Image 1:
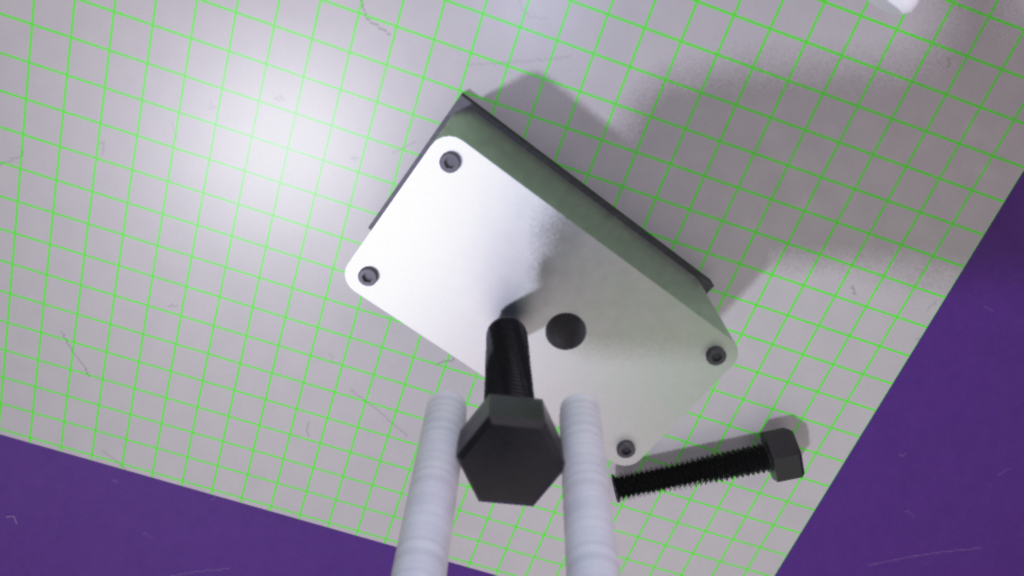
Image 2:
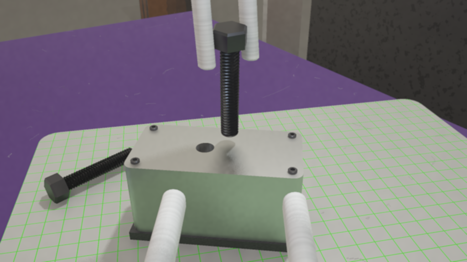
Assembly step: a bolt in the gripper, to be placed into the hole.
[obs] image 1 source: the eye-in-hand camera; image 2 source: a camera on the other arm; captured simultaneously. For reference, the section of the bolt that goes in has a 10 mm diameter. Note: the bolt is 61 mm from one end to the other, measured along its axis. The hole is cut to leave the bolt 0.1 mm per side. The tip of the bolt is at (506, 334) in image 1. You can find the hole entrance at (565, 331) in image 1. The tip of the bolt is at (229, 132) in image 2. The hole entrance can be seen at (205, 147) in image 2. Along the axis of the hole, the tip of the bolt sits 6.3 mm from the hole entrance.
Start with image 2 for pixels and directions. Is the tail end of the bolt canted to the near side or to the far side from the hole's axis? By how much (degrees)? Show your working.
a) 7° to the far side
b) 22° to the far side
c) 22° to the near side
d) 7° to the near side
If it were straight, the bolt would be seen about 60° from end-on
It's seen about 53° from end-on
Its tail end leans 60 - 53 = 7° to the near side, so its leading end points to the far side
Final answer: d
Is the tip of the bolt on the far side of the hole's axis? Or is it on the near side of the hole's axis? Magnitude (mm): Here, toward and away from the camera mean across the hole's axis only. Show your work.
Image 2: leading end at (229, 132), hole at (205, 147)
Image 1: leading end at (506, 334), hole at (565, 331)
Let g be the gap along the axis, d the offset away from image 2's camera, and s the offset to the right in image 2
s ≈ 13.7 mm
In image 2 it looks 7.7 mm out along the axis: 0.85 g + 0.53 d - 0.02 s = 7.7
In image 1 it looks -14.2 mm across the axis (right is positive): -0.56 d - 0.83 s = -14.2
Solving: g = 6.2 mm, d = 5.1 mm
Final answer: far side, 5.1 mm
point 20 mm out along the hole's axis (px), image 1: (569, 369)
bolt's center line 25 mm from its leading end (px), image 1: (508, 375)
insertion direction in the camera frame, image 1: [0.03, -0.37, 0.93]
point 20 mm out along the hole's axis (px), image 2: (203, 115)
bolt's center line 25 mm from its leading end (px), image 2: (229, 93)
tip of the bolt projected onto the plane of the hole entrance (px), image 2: (229, 142)
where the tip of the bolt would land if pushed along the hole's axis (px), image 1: (507, 323)
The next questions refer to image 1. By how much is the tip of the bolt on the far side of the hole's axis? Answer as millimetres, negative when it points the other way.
-2.2
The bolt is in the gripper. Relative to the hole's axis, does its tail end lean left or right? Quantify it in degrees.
right, 3°
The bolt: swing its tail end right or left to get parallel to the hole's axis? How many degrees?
left, 3°
